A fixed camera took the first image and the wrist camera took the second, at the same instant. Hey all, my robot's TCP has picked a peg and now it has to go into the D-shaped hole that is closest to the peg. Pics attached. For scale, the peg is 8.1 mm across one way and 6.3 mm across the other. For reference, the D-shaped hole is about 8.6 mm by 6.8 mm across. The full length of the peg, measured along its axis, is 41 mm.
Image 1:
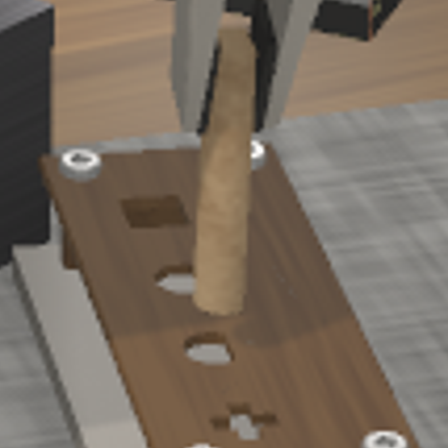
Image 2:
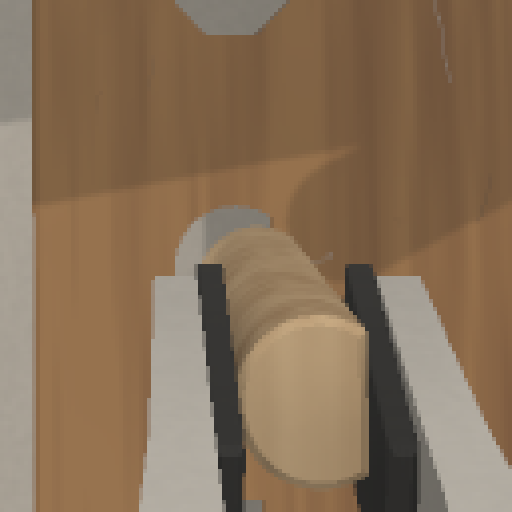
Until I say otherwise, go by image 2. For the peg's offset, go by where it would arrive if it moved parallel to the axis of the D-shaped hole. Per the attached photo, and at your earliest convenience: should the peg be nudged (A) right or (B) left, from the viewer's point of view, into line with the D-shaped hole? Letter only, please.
B
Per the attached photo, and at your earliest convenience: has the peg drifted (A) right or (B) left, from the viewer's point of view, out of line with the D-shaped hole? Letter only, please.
A
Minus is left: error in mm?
0.9 mm
